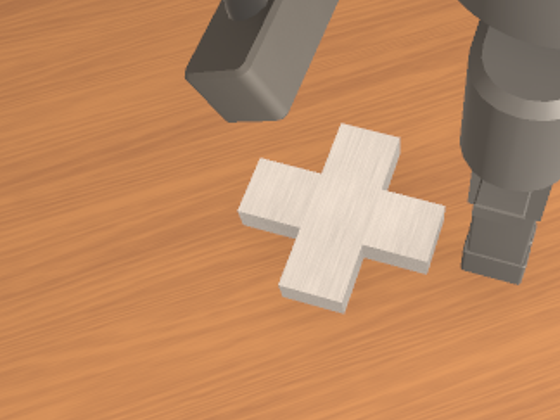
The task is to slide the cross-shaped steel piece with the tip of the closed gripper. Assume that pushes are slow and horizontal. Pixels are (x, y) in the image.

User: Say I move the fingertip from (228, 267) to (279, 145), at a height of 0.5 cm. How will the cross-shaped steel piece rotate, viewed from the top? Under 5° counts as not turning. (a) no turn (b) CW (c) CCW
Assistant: b
